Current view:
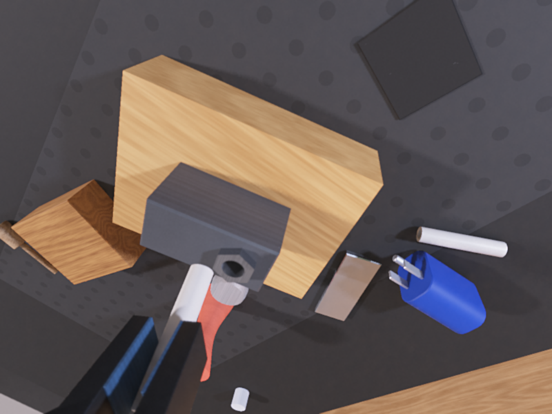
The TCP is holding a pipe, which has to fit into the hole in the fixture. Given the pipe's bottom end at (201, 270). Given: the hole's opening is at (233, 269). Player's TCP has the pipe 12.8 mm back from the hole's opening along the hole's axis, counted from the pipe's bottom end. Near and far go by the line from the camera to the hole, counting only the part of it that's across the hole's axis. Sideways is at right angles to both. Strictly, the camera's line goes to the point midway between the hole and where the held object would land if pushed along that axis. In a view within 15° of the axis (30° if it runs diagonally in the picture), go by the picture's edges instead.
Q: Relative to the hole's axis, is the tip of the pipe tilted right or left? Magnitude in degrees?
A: Left, 4°

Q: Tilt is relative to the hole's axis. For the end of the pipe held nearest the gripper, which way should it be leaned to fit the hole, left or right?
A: left

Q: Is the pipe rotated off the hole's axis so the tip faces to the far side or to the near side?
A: Near side

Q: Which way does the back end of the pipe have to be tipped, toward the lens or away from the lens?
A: Toward the lens

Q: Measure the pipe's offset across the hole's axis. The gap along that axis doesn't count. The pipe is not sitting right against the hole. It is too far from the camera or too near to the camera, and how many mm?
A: Too near to the camera, by 6.4 mm.

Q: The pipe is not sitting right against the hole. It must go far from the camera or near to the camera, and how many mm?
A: Far from the camera, by 6.4 mm.

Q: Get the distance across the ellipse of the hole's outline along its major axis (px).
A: 24 px

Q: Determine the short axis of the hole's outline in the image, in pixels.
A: 16 px

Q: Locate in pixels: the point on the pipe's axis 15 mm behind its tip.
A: (189, 303)

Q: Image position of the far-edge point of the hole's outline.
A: (229, 276)

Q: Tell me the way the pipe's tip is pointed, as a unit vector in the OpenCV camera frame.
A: [0.19, -0.75, 0.64]

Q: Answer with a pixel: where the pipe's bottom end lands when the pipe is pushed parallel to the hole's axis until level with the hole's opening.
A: (212, 250)

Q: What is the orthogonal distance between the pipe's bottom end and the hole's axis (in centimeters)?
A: 1.40 cm
